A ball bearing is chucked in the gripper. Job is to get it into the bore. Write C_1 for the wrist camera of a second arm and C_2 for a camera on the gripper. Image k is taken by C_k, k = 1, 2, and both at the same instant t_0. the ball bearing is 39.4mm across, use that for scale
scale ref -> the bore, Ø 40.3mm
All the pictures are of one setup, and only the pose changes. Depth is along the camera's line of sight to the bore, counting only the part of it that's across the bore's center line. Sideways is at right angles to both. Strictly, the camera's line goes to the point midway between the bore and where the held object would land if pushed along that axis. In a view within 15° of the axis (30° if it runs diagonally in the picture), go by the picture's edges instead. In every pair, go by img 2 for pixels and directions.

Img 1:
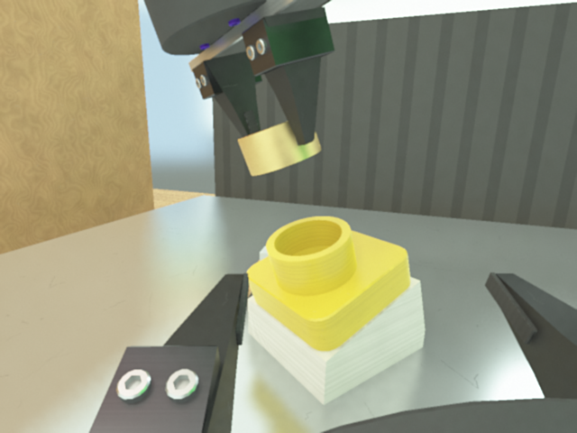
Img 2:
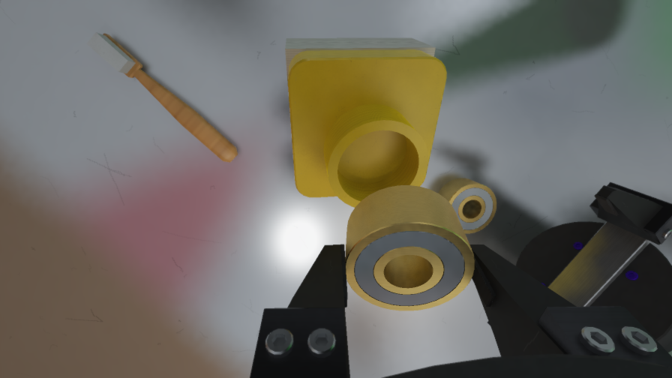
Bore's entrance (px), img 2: (378, 169)
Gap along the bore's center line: 45.4 mm

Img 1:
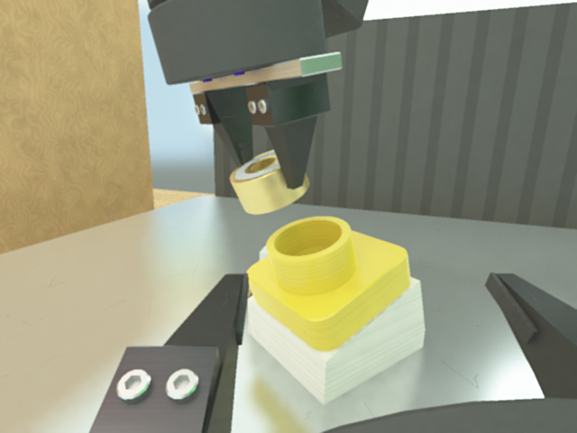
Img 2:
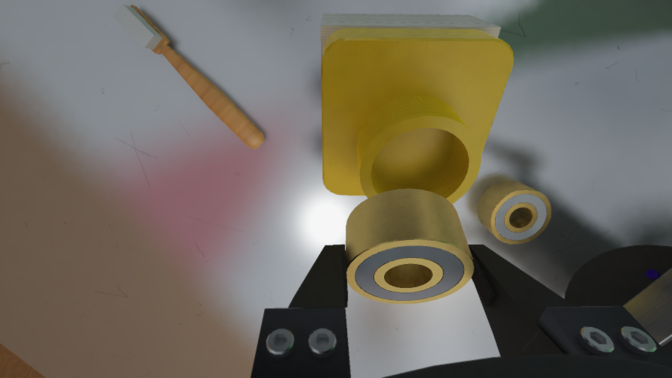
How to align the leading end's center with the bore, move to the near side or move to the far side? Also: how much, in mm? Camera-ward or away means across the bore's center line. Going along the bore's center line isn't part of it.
1.0 mm to the near side
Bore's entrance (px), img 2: (419, 172)
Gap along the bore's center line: 27.4 mm

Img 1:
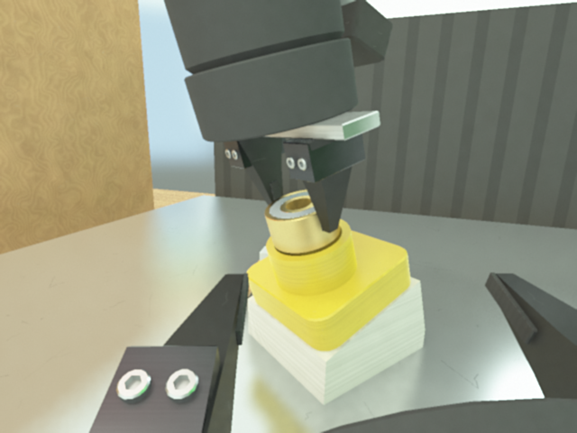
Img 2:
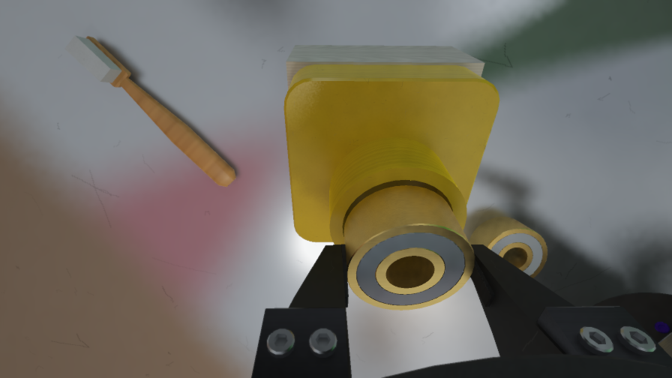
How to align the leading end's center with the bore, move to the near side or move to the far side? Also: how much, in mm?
0.4 mm to the near side
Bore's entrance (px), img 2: (397, 226)
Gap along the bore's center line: 2.0 mm

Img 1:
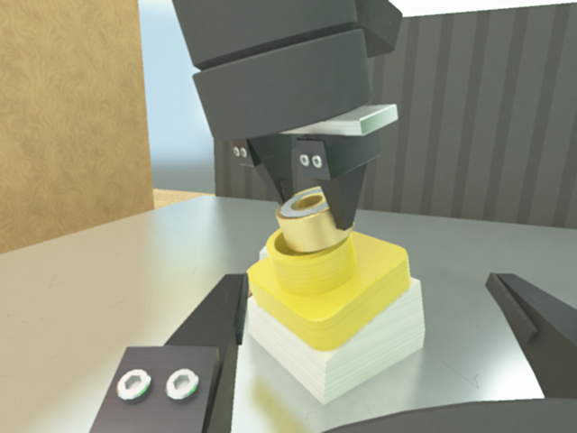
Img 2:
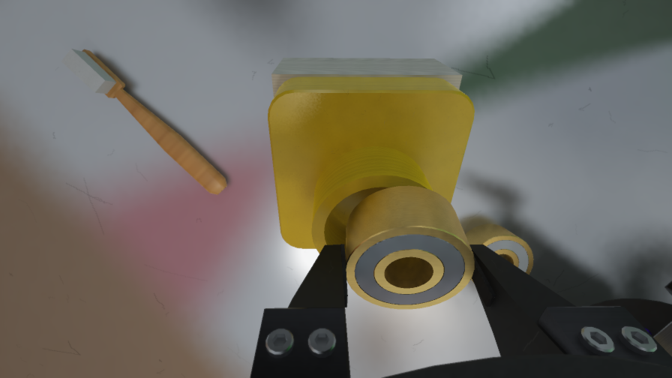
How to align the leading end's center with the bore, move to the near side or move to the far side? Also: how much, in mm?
1.4 mm to the far side
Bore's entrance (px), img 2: (377, 232)
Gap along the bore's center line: 3.4 mm

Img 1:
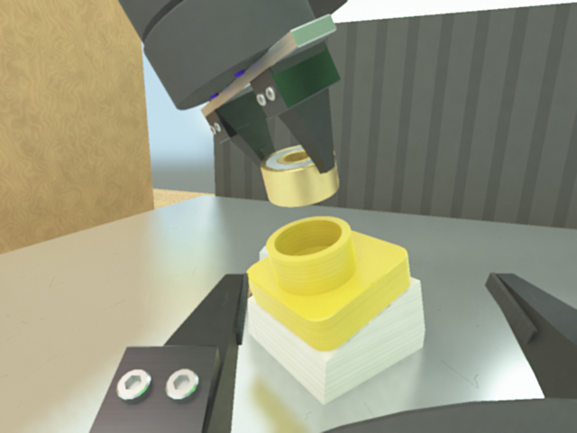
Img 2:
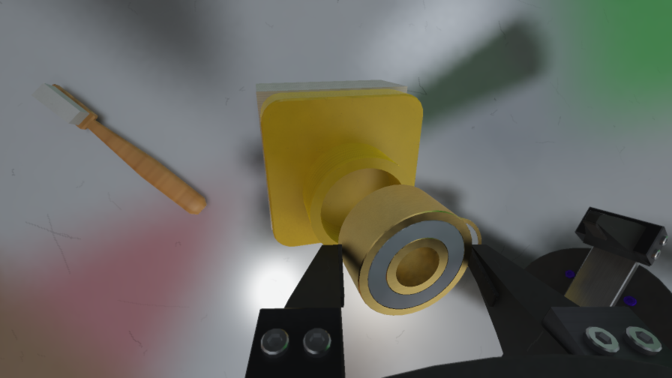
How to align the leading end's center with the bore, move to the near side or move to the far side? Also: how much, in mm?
3.9 mm to the far side
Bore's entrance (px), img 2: (364, 210)
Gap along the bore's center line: 27.6 mm
